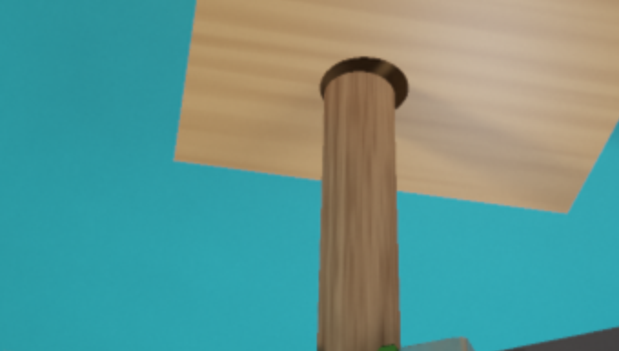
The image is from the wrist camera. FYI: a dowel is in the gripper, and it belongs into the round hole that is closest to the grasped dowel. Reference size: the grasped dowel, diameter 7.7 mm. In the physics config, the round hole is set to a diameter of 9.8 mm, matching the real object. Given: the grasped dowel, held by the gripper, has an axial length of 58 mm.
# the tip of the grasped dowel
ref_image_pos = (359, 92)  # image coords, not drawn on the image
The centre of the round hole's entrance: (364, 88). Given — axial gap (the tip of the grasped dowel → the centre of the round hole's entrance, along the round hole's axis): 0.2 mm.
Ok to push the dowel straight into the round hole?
Yes. It's lined up and straight, so slide it straight in.

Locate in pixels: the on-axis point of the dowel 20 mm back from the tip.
(359, 238)

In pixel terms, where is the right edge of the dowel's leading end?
(388, 92)

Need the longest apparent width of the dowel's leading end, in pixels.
58

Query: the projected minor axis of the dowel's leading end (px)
40

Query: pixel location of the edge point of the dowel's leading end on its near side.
(359, 71)

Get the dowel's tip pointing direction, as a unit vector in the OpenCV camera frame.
[0.02, -0.73, 0.68]

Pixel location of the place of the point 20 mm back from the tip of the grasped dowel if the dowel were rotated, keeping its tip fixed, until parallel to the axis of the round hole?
(359, 238)

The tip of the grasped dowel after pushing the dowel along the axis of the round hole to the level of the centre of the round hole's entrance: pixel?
(359, 91)
